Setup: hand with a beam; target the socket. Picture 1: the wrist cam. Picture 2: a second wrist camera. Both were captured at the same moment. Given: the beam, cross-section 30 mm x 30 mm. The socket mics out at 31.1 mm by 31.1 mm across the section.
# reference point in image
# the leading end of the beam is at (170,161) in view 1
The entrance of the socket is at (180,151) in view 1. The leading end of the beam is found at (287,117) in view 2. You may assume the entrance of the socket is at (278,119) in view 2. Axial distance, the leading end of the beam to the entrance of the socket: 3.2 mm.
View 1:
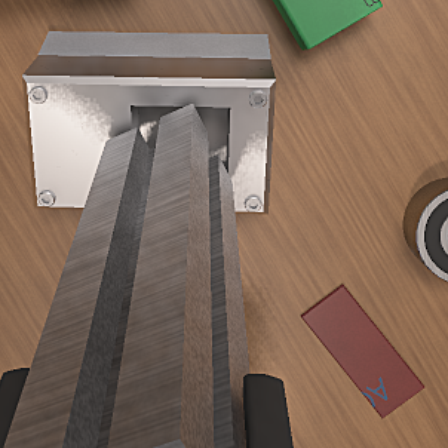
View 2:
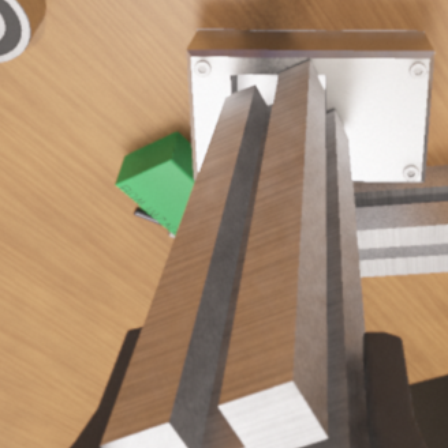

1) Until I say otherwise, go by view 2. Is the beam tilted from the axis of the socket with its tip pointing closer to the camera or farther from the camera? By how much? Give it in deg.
1 degree closer

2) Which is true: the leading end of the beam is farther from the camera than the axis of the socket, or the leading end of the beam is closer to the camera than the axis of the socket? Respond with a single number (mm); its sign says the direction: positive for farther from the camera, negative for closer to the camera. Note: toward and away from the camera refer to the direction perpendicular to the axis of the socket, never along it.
-2

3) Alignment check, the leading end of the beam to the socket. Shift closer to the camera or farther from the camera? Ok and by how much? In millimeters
2 mm farther

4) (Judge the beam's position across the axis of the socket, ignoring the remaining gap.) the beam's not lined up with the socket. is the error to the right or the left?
to the right

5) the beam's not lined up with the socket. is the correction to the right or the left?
to the left

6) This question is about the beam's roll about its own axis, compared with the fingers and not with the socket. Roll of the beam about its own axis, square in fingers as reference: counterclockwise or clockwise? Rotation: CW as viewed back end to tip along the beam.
Counterclockwise

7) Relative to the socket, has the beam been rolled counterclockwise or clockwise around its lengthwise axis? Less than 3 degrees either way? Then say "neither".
Counterclockwise

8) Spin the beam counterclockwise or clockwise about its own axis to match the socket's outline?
Clockwise

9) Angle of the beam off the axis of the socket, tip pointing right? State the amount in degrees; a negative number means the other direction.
1

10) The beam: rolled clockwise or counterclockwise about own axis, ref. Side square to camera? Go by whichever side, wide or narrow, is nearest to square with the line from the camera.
Counterclockwise
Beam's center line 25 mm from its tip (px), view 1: (165,201)
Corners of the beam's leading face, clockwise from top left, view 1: (106,140), (192,103), (232,182), (148,216)
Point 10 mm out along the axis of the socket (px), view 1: (178,165)
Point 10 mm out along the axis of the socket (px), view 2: (276,133)
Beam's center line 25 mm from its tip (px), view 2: (283,155)
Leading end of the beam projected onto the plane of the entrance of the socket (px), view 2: (288,113)
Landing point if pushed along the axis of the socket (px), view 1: (170,157)
